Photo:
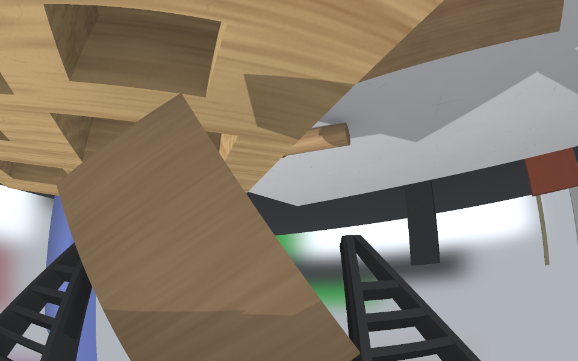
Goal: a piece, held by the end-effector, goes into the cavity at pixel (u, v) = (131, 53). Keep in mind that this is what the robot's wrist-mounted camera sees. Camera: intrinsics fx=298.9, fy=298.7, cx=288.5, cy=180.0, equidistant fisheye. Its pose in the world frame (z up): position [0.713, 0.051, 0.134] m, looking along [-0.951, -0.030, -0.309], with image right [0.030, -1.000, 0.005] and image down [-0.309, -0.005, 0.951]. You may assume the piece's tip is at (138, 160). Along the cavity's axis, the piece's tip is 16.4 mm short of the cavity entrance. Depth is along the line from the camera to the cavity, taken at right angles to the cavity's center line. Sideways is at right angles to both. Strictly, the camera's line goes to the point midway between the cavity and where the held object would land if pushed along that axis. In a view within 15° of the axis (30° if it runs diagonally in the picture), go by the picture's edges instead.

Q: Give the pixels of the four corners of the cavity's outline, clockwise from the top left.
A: (43, 4), (227, 22), (205, 97), (69, 81)
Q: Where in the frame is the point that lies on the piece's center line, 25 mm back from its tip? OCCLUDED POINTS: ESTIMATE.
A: (182, 245)
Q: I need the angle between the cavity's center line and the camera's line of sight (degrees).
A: 51.9
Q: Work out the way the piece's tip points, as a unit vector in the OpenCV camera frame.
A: [-0.57, -0.78, 0.27]
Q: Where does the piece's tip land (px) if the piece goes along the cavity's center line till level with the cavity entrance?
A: (149, 104)
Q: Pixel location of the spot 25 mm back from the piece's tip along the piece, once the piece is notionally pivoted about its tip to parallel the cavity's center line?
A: (126, 260)
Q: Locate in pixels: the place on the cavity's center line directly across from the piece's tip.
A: (111, 119)
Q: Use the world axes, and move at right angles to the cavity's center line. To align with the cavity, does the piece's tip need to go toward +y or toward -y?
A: -y
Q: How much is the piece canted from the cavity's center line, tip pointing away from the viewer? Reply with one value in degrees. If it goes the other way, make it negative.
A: 21.6
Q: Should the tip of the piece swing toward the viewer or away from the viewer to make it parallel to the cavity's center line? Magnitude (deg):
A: 21.6° toward
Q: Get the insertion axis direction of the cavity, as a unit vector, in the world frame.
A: [0.00, 0.00, -1.00]
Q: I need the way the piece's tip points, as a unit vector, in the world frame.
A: [-0.03, 0.57, -0.82]
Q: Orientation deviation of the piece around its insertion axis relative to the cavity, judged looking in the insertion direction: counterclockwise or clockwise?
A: counterclockwise
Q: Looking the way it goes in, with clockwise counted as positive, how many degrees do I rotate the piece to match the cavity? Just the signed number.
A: +22.6
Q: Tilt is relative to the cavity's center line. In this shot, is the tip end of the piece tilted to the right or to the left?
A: It's tilted to the left.
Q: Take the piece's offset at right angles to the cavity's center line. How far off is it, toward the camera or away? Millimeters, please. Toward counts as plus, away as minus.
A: -19.5 mm
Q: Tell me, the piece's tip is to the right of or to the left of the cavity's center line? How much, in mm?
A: 7.9 mm right
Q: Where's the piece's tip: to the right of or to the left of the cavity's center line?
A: right
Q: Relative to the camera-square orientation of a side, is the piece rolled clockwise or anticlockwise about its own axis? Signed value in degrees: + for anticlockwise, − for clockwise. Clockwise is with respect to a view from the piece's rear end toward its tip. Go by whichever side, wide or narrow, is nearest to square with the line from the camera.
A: 14.8
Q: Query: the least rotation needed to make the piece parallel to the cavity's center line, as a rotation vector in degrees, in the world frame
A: [-35, -2, 0]
